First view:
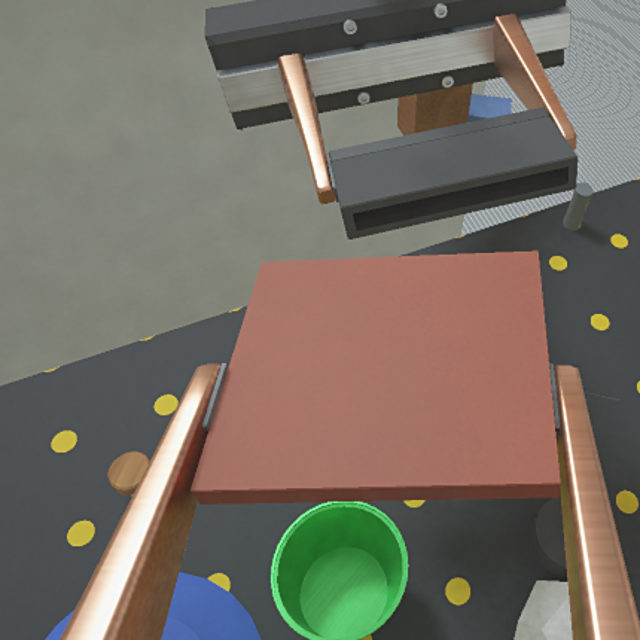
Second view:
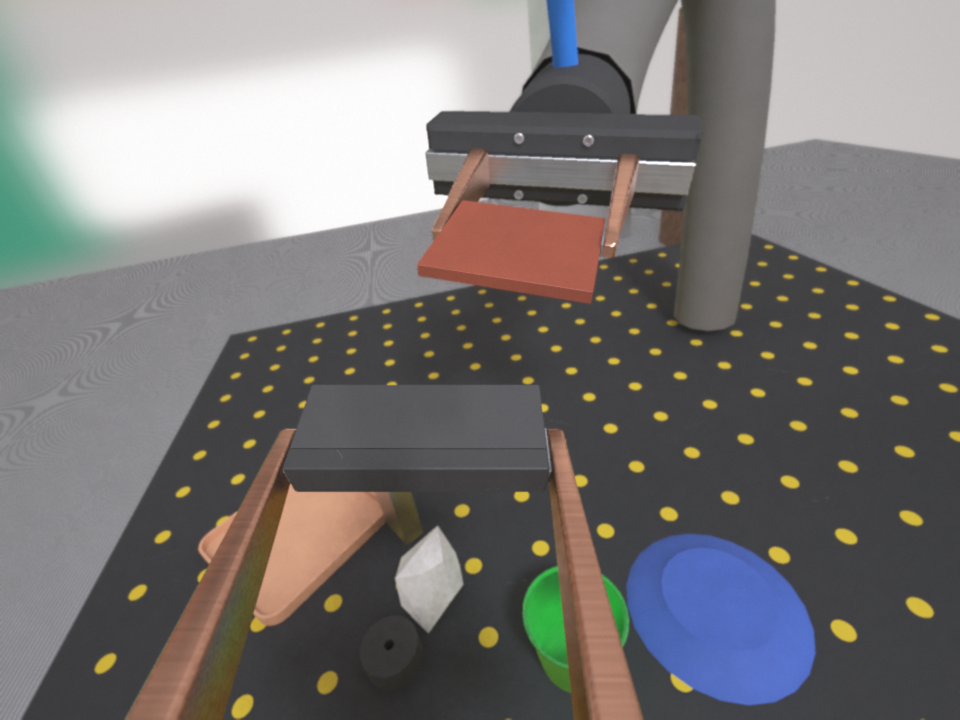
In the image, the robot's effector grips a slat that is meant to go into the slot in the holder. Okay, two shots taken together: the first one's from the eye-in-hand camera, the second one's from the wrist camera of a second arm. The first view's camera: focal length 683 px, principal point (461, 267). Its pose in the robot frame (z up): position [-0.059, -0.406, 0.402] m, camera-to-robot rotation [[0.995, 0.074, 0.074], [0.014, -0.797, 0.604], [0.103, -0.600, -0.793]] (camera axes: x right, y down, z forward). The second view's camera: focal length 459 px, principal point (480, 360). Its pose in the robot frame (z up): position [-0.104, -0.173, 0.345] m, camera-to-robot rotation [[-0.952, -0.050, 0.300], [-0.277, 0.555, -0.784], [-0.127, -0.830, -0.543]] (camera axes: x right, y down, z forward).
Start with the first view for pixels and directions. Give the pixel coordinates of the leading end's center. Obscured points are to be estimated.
(399, 263)

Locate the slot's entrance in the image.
(463, 198)

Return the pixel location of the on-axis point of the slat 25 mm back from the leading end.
(390, 352)

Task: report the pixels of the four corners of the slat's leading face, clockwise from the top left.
(261, 261), (538, 250), (537, 266), (267, 276)

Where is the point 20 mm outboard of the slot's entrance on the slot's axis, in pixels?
(483, 242)

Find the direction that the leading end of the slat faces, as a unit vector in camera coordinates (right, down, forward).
[0.01, -0.71, 0.71]

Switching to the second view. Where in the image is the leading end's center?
(501, 283)

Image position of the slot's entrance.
(426, 397)

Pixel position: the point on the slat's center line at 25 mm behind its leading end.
(516, 248)

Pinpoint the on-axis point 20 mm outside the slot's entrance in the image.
(431, 352)

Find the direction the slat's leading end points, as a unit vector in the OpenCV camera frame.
[-0.27, 0.66, -0.70]

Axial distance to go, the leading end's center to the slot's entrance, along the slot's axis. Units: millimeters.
38 mm

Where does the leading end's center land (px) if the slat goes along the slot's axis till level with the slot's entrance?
(505, 361)

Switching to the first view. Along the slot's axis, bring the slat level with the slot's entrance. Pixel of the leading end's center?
(372, 170)

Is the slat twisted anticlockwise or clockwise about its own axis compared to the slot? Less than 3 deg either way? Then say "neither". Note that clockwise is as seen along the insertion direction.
neither

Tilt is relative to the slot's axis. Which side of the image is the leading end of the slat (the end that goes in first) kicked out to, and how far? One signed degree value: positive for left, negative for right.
-16°

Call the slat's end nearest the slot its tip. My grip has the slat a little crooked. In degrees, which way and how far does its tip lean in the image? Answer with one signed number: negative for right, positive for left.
-16°

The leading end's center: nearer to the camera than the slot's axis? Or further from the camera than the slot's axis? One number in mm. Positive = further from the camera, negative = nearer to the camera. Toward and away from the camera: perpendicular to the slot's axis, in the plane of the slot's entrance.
-20

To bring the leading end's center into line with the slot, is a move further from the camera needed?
yes

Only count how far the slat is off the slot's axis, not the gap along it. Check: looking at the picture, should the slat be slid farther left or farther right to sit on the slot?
Farther right

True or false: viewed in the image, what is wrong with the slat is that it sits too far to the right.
False

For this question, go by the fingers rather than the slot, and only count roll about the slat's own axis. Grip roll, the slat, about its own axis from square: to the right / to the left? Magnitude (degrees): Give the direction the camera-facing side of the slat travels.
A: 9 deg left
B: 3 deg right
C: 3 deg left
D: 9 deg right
C

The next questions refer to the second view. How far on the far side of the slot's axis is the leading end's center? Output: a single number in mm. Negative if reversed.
-17

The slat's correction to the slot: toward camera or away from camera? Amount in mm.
Away from camera, 17 mm.
